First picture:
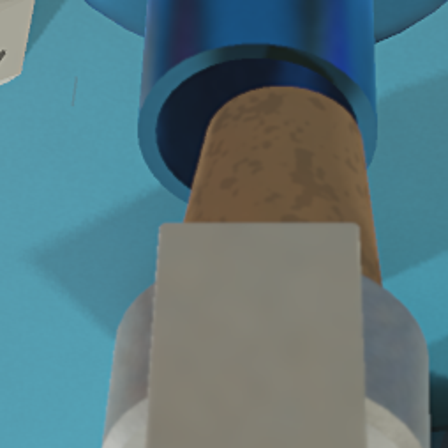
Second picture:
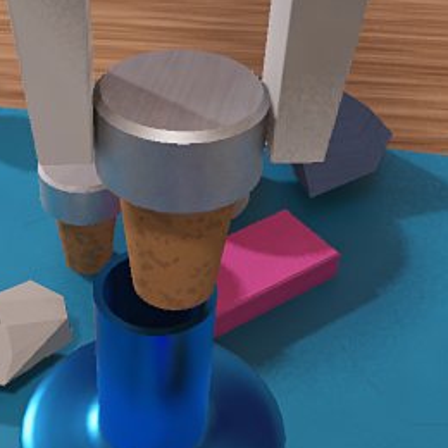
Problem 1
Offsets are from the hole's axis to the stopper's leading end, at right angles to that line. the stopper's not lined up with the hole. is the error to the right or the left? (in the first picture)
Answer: to the right

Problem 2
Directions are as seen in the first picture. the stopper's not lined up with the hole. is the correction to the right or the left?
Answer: to the left

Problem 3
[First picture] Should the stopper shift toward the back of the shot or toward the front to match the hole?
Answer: Toward the back

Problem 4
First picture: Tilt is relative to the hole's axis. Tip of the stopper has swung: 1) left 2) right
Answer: 2

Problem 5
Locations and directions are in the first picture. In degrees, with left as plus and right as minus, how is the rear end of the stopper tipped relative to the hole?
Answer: +2.1°

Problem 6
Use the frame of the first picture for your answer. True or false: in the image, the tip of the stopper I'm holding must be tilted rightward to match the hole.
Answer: False
